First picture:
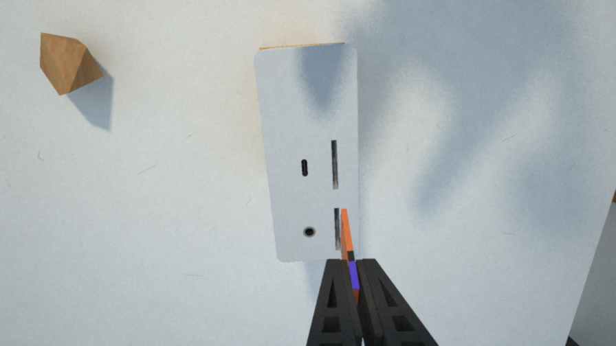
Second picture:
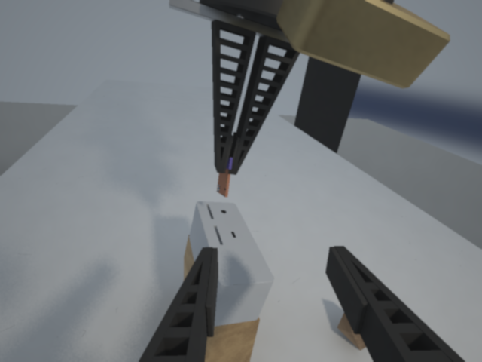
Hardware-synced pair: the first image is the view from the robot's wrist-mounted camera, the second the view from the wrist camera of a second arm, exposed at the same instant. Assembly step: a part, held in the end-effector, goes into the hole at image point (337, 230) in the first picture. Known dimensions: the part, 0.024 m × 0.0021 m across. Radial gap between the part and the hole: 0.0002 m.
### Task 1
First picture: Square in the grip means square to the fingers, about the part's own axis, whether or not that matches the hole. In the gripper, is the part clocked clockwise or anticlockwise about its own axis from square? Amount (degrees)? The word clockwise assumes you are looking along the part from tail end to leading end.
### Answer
4 degrees anticlockwise
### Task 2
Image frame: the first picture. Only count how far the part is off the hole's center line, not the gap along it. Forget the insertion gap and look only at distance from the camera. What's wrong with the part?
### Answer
Too close to the camera.
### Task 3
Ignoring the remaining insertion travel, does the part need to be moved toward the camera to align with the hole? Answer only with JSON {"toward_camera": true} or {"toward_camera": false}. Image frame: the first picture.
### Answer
{"toward_camera": false}
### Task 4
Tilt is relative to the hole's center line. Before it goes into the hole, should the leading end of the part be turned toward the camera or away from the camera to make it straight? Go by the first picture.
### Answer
away
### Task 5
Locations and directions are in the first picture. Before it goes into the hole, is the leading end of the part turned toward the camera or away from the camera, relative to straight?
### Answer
toward
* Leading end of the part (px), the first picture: [343, 229]
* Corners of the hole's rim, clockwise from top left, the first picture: [334, 208], [339, 208], [340, 250], [335, 250]
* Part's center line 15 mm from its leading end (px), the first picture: [347, 262]
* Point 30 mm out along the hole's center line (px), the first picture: [344, 268]
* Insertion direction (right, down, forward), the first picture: [-0.02, -0.36, 0.93]
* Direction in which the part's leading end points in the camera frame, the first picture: [-0.03, -0.66, 0.75]
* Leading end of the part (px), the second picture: [221, 194]
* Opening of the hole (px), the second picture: [209, 211]
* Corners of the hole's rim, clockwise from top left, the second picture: [206, 204], [208, 204], [213, 218], [211, 218]
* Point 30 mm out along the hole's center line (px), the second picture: [216, 183]
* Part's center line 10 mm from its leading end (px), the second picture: [223, 182]
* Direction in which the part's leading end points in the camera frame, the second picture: [-0.13, 0.99, 0.10]
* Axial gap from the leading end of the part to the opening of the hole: 30.3 mm
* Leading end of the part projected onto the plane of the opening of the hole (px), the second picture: [214, 223]
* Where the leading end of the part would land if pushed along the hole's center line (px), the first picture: [335, 195]
